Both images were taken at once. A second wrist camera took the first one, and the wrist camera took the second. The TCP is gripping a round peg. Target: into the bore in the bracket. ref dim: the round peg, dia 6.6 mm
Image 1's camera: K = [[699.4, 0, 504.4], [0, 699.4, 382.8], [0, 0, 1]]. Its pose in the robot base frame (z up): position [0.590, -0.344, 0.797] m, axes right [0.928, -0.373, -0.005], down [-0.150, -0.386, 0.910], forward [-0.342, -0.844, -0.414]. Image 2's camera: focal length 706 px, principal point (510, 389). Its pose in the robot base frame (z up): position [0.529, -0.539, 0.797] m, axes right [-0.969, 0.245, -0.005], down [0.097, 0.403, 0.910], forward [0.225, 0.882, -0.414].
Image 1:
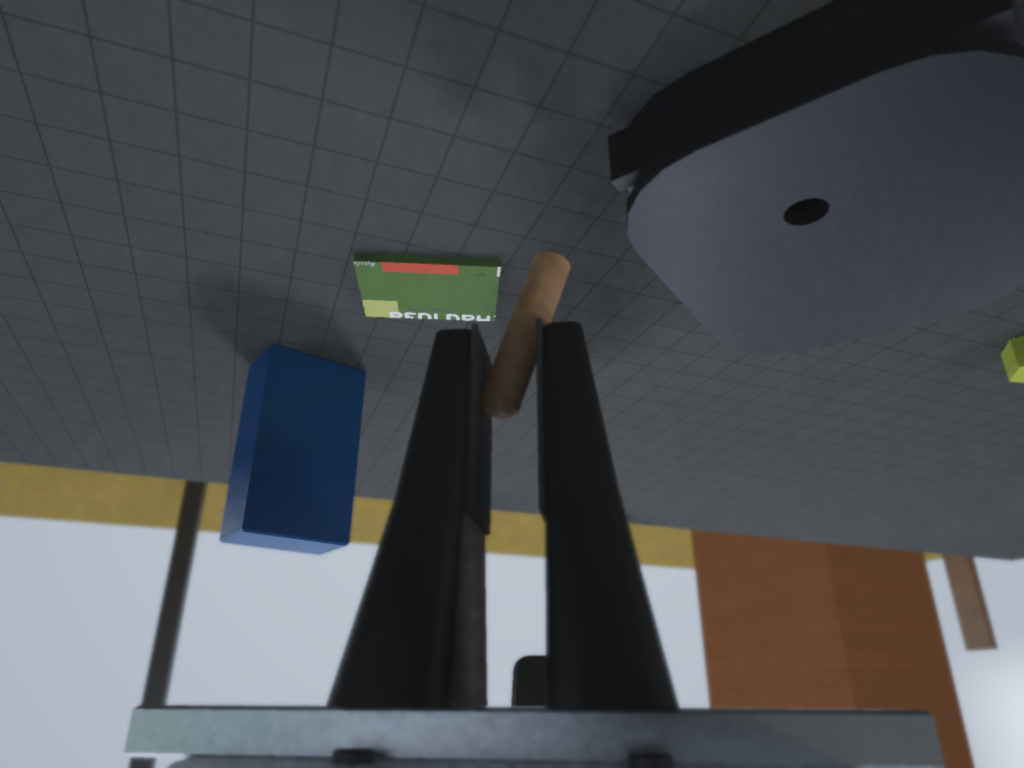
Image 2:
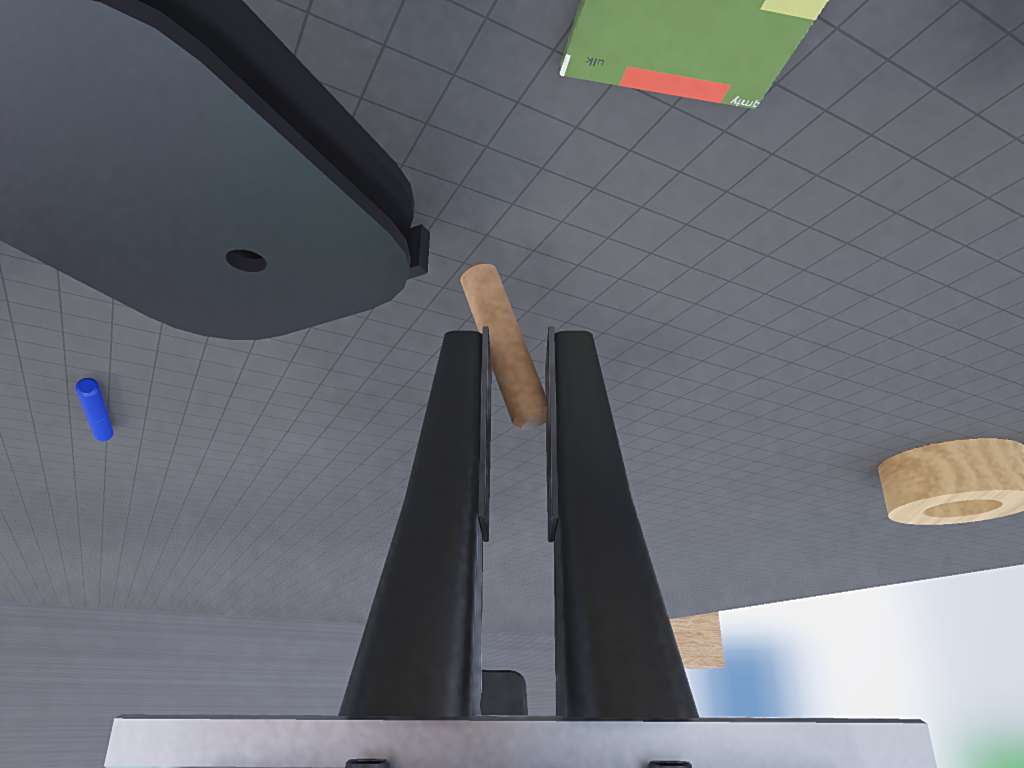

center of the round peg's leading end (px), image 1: (554, 257)
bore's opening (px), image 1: (806, 212)
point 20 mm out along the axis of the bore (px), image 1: (829, 318)
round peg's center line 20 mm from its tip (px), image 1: (516, 357)
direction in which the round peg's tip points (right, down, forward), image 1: [0.33, -0.88, 0.36]
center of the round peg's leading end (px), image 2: (476, 270)
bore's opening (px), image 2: (246, 261)
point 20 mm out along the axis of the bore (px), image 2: (227, 360)
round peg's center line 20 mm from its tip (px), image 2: (513, 368)
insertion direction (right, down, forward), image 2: [0.01, -0.91, 0.41]
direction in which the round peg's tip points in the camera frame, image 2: [-0.32, -0.86, 0.39]
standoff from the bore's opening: 3 mm
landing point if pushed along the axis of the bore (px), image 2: (477, 253)
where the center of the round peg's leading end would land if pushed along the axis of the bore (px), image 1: (553, 240)
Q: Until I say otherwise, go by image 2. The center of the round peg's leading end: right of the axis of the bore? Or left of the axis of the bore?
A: right
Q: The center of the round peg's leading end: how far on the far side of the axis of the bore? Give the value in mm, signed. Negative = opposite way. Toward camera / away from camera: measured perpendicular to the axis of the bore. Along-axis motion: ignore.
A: -13
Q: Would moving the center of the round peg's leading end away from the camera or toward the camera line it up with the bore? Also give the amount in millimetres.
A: 13 mm away
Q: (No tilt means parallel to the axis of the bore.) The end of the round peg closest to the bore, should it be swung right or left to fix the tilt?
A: It should be swung right.
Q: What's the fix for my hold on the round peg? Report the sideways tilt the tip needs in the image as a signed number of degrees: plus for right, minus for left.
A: 18°
